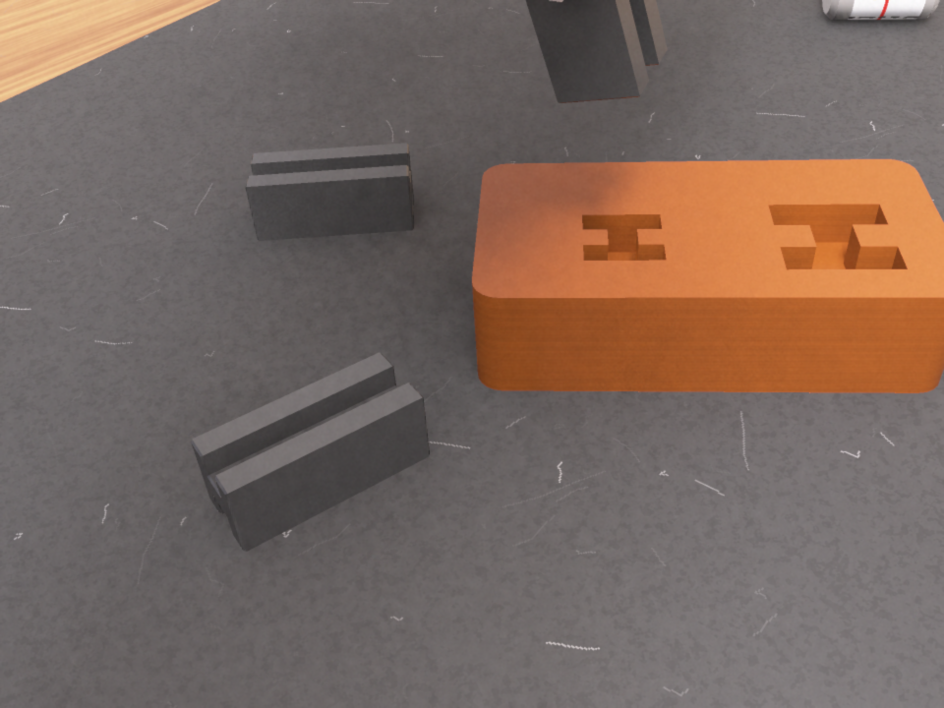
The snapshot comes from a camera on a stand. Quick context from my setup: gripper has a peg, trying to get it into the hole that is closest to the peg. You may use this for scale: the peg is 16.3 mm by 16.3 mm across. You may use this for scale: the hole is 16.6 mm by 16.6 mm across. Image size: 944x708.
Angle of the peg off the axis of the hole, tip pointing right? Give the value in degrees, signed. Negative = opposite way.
16
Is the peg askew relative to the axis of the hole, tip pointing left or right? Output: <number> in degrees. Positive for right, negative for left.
16
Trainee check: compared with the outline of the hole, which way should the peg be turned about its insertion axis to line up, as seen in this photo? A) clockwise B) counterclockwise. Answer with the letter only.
B
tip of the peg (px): (613, 78)
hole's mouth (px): (622, 236)
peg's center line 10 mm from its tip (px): (599, 28)
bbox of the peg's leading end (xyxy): [564, 53, 662, 102]
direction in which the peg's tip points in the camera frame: [0.33, 0.73, 0.61]
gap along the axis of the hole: 36 mm
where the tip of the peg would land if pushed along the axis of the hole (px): (606, 236)
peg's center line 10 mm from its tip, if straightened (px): (615, 26)
